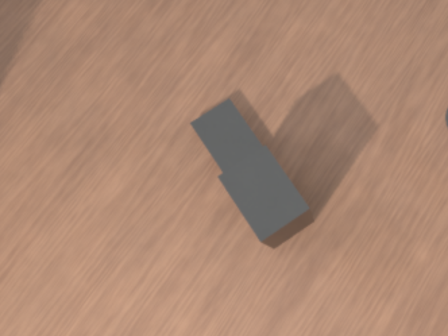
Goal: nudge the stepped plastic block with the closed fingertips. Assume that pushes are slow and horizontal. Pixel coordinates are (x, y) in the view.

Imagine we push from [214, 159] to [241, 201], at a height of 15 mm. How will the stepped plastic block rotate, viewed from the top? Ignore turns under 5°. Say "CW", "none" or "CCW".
CCW
